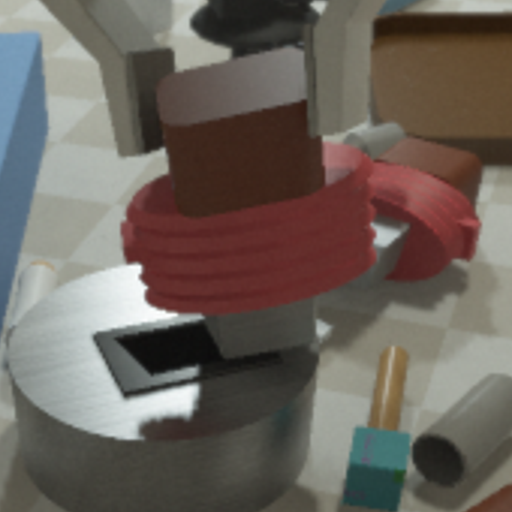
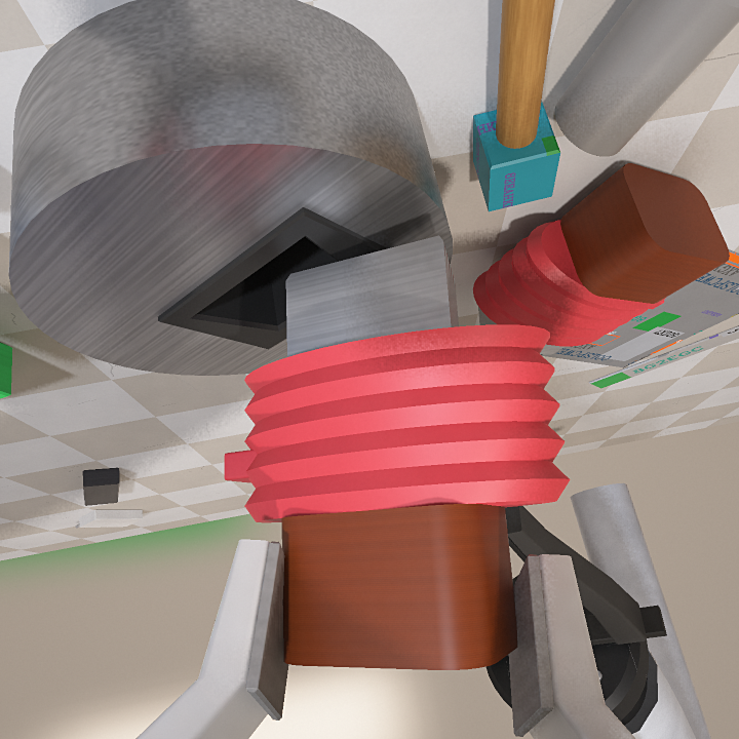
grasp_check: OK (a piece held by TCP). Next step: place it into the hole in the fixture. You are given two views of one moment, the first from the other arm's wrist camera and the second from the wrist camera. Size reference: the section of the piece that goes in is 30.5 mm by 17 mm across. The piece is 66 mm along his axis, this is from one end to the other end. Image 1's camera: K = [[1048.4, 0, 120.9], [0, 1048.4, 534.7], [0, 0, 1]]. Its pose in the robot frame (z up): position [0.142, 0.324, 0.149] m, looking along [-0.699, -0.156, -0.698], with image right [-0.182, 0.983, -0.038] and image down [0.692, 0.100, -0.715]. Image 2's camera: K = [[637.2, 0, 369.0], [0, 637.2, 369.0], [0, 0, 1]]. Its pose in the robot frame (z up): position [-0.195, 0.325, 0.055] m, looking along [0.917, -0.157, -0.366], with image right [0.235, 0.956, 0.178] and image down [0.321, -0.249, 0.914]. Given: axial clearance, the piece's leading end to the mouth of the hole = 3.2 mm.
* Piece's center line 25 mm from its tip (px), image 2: [388, 403]
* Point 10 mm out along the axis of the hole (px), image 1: [185, 311]
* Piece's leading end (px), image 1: [265, 332]
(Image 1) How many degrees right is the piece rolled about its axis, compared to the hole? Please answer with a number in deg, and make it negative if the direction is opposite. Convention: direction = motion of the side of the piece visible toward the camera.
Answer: -15.1
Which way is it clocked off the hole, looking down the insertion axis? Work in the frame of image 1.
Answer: Clockwise
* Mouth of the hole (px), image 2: [283, 294]
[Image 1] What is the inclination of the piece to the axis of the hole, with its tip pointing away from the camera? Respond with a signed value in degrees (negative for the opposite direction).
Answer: +3.8
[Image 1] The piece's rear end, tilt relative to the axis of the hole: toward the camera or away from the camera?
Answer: Toward
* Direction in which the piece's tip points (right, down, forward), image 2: [-0.05, -0.96, 0.26]
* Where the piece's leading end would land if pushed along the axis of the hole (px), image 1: [264, 342]
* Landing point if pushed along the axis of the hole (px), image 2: [377, 257]
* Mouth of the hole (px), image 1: [185, 344]
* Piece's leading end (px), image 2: [380, 271]
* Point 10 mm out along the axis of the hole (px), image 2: [290, 339]
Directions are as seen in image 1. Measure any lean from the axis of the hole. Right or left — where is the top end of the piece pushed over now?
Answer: It is pushed over to the left.
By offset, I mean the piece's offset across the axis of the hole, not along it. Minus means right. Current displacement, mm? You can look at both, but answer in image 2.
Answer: -19 mm
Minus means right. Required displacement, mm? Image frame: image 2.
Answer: 19 mm
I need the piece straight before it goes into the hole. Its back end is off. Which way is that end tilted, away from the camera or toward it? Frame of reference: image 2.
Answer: Away from the camera.
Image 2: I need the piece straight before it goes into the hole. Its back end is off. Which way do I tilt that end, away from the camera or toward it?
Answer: Toward the camera.
